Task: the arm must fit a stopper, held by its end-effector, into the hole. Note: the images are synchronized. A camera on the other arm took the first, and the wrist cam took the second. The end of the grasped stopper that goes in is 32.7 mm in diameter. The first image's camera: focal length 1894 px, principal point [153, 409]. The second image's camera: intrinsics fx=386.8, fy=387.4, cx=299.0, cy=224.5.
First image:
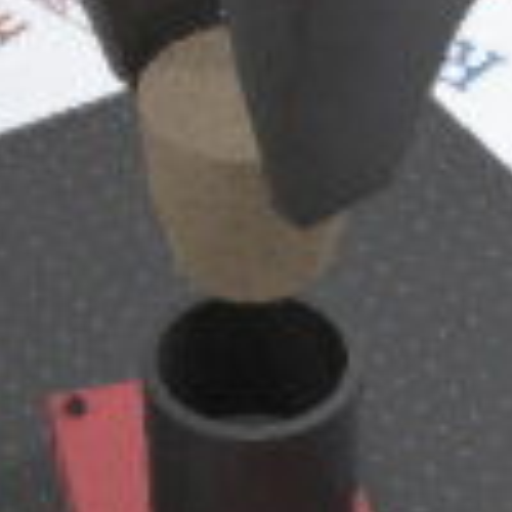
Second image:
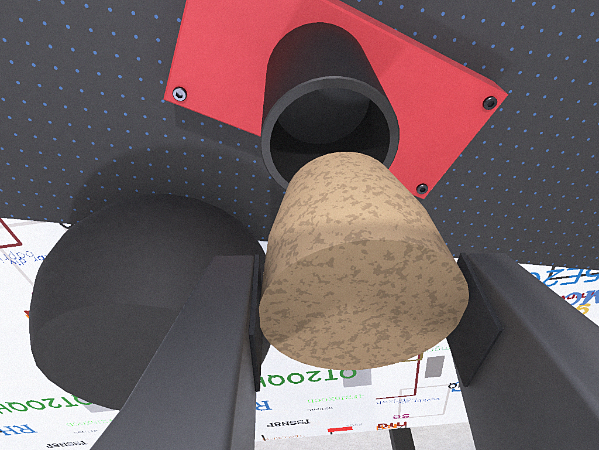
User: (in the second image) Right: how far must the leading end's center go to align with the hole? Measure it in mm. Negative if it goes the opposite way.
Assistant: -0.2

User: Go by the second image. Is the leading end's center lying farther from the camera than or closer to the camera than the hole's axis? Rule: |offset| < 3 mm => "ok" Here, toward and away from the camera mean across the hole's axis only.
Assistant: ok

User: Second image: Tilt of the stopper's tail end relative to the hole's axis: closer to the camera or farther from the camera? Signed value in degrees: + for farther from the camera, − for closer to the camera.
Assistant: 0
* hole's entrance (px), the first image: [251, 357]
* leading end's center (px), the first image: [251, 249]
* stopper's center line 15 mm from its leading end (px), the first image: [251, 177]
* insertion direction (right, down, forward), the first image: [0.04, 0.69, 0.72]
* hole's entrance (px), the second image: [329, 146]
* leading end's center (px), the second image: [340, 200]
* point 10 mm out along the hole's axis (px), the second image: [333, 166]
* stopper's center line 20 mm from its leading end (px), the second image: [352, 264]
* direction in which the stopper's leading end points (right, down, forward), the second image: [-0.03, -0.65, 0.76]
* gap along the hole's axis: 25.0 mm
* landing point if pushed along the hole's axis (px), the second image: [330, 146]
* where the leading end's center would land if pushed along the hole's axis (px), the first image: [252, 357]
